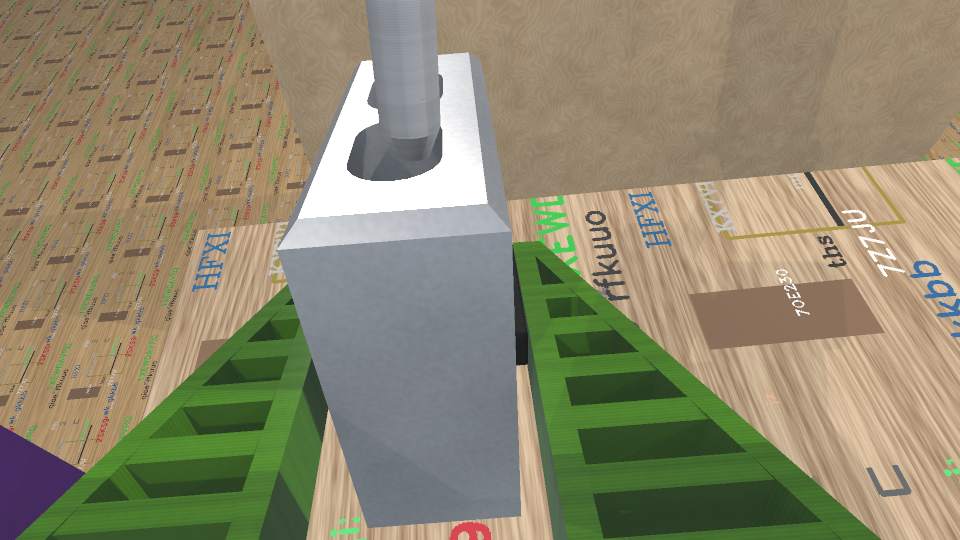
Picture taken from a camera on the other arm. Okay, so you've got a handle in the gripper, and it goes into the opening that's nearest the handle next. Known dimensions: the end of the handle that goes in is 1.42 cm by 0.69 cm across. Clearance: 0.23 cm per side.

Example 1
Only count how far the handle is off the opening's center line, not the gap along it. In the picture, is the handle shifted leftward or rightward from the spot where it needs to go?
It's shifted rightward.
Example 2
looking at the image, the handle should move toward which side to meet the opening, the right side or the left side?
the left side
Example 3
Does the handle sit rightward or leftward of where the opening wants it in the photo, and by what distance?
Rightward, 2.1 mm
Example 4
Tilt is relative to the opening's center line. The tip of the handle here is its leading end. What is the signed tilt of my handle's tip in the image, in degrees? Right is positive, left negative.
-3°
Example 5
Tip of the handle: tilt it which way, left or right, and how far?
3° to the right
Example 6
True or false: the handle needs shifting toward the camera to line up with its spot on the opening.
False
